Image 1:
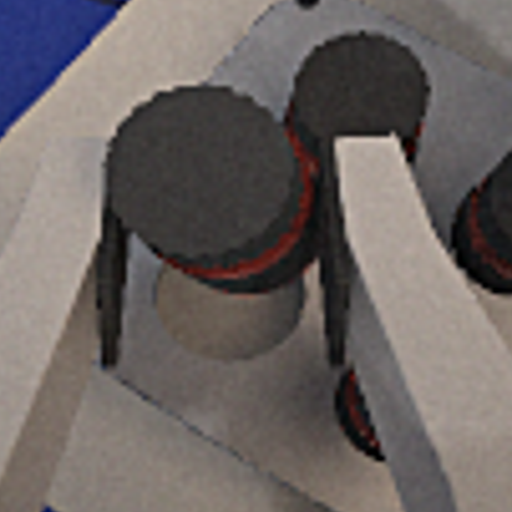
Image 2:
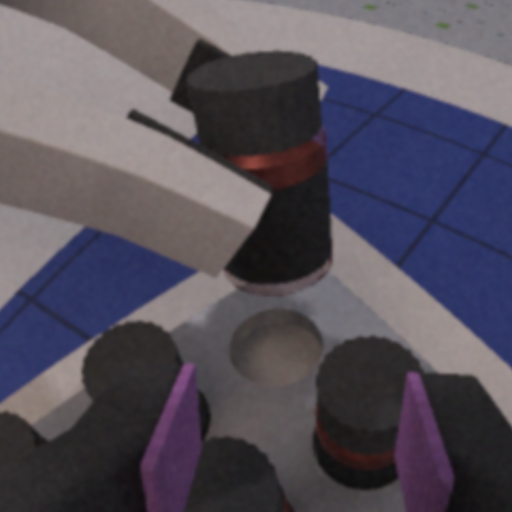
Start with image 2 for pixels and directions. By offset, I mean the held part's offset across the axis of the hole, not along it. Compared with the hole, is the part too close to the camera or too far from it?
Too close
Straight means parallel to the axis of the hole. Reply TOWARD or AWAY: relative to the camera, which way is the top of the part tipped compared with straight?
AWAY
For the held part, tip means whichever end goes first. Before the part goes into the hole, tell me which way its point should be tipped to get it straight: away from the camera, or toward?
Away
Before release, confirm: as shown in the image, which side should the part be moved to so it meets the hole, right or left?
Left
